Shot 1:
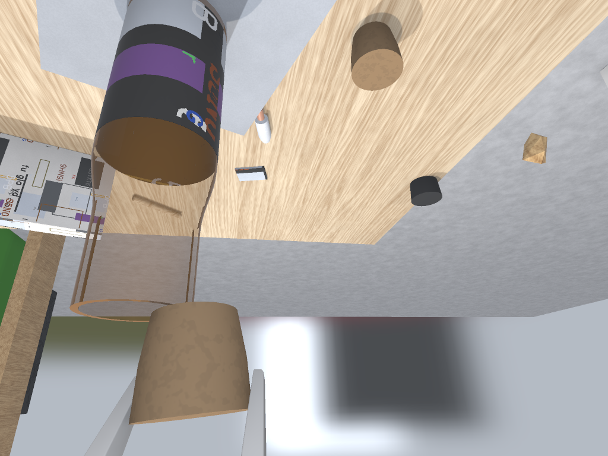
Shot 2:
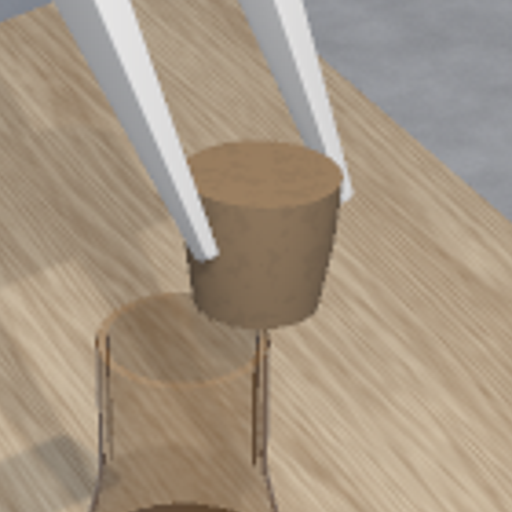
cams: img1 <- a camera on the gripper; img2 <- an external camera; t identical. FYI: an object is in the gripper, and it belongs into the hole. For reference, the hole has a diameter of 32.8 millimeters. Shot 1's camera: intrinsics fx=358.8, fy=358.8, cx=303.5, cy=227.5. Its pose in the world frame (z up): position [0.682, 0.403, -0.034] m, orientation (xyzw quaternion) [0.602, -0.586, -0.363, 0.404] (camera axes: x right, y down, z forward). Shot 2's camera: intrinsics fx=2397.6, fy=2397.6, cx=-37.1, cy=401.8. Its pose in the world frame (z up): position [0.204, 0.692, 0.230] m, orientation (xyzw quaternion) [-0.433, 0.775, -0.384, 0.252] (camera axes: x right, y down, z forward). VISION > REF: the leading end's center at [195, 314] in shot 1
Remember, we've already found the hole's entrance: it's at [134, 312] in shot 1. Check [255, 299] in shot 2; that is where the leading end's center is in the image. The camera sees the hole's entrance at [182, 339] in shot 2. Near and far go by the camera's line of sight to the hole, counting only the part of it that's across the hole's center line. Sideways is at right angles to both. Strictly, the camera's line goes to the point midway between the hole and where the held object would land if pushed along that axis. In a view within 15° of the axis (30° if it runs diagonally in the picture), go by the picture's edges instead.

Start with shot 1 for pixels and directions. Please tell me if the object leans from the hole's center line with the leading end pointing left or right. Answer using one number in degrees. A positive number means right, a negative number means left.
-3
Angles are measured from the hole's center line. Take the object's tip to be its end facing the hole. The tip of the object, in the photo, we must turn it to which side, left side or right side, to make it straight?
right
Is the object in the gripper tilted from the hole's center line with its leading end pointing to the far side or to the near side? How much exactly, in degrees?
far side, 5°
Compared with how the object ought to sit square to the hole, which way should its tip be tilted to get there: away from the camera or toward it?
Toward it
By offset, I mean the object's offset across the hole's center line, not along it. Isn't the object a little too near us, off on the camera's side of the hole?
Yes
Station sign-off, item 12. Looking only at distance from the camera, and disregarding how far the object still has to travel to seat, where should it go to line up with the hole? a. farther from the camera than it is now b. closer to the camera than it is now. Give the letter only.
a
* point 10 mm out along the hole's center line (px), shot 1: [130, 343]
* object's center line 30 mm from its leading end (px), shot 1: [193, 415]
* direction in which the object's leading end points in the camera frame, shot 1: [-0.12, -0.88, 0.46]
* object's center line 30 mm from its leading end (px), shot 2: [261, 173]
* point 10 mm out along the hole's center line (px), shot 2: [182, 300]
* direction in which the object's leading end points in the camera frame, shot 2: [0.02, 0.87, 0.50]
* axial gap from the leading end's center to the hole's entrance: 1.5 mm
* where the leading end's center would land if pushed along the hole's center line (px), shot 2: [255, 305]
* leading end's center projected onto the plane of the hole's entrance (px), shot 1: [196, 309]
